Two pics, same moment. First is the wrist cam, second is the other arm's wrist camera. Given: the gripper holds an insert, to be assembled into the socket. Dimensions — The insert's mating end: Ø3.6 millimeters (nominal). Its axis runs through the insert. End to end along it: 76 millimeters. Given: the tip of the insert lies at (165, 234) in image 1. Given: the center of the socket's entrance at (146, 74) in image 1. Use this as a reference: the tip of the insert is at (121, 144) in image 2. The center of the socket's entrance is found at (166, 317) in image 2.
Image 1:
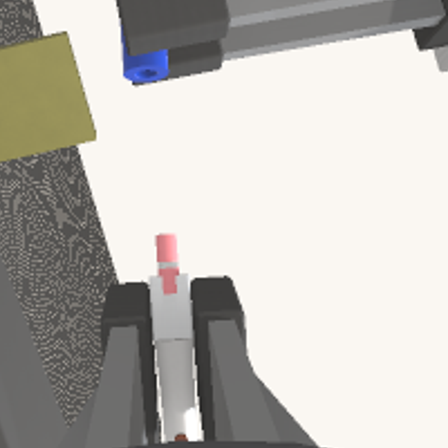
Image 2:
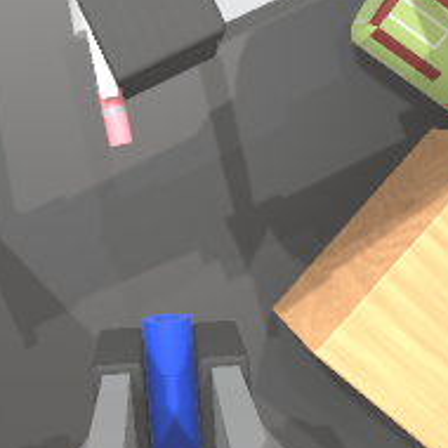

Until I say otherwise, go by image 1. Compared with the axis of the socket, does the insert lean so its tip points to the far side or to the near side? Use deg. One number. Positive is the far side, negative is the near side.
-8
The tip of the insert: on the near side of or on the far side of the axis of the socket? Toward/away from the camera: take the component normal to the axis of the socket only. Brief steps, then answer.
Image 1: tip at (165, 234), socket at (146, 74)
Image 2: tip at (121, 144), socket at (166, 317)
Let g be the gap along the axis, d the offset away from image 1's camera, and s the offset to the right in image 1
s ≈ 1.4 mm
In image 1 it looks 27.9 mm out along the axis: 0.94 g + 0.35 d = 27.9
In image 2 it looks -4.9 mm across the axis (right is positive): -1.0 d - 0.01 s = -4.9
Solving: g = 27.9 mm, d = 4.9 mm
Answer: Far side
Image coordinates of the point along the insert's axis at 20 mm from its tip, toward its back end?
(174, 349)
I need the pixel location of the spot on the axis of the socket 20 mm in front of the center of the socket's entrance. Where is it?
(154, 184)
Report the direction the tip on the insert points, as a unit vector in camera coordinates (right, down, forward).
[-0.07, -1.00, 0.07]
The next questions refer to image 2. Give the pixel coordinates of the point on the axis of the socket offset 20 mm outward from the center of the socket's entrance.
(157, 193)
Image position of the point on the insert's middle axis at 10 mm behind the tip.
(107, 81)
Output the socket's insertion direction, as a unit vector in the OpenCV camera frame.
[0.08, 0.99, 0.07]
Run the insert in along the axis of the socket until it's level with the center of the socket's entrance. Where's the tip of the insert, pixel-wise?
(135, 321)
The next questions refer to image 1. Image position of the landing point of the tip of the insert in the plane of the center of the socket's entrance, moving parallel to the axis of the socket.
(154, 83)
